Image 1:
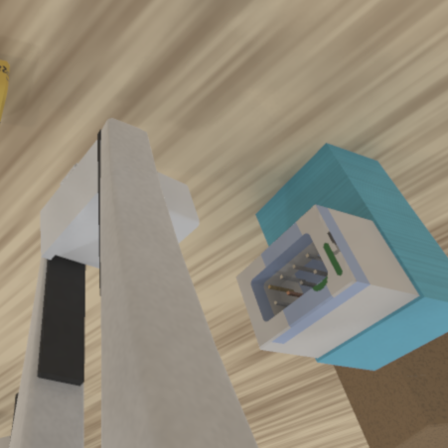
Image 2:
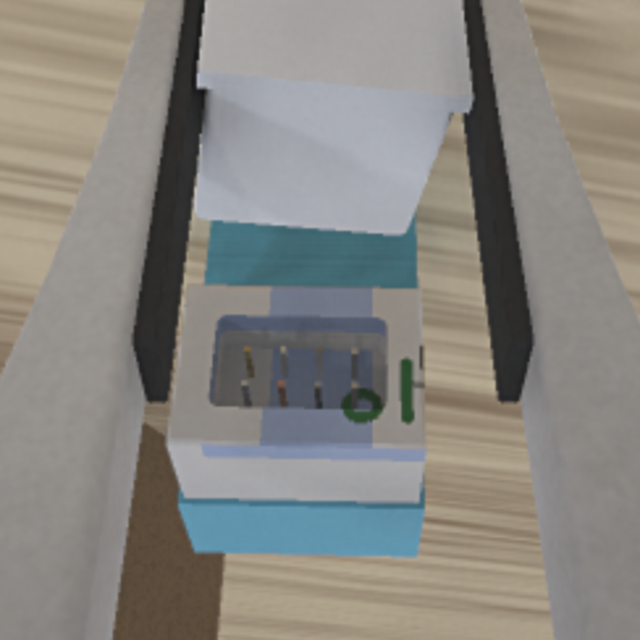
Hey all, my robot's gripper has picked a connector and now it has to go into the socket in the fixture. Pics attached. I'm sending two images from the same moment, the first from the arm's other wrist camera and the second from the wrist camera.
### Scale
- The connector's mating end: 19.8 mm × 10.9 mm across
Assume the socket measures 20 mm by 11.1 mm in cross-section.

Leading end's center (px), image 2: (302, 179)
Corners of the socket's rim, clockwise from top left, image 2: (217, 314), (387, 317), (387, 410), (207, 406)

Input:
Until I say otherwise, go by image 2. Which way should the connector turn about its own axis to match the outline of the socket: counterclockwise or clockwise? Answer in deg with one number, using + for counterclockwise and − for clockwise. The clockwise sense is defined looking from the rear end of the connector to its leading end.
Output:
-1.5

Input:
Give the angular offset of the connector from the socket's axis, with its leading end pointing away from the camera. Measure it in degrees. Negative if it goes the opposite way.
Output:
+1.1
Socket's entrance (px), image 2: (299, 360)

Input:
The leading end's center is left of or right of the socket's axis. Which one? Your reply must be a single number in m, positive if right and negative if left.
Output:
+0.0016
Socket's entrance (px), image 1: (285, 278)
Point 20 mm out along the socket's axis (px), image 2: (292, 273)
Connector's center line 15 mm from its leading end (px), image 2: (326, 79)
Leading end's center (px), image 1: (161, 233)
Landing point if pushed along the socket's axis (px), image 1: (283, 261)

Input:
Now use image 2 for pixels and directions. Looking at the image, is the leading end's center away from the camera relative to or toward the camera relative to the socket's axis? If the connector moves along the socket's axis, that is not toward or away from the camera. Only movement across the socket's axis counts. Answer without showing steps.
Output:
Away

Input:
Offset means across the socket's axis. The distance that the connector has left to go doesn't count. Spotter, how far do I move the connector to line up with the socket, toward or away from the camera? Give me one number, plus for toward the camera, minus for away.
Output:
+3.5 mm
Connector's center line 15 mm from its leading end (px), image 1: (98, 209)
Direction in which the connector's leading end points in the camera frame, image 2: [-0.15, 0.65, 0.75]

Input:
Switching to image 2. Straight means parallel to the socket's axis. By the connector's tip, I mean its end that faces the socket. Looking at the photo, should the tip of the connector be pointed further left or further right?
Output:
It should be pointed further right.

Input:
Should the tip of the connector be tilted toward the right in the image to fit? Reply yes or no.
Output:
yes
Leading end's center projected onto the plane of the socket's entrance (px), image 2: (311, 331)
